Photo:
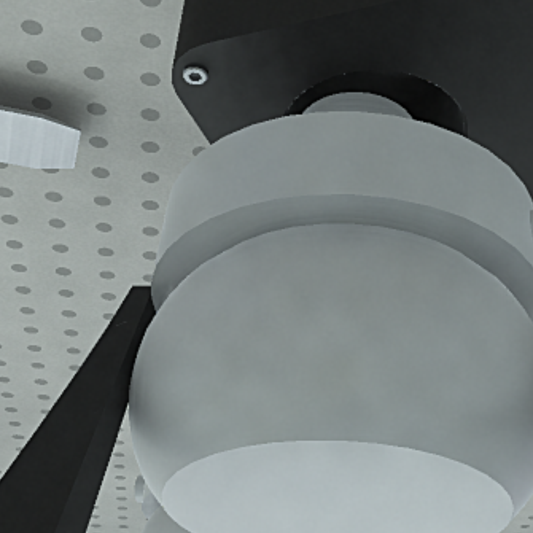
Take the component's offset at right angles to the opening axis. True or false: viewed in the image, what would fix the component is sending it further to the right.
True

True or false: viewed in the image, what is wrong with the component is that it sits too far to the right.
False

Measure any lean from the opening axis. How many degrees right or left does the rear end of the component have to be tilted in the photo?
2.1° right.

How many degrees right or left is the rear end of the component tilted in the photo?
2.1° left.

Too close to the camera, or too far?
Too close.

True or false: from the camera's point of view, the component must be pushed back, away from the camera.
True
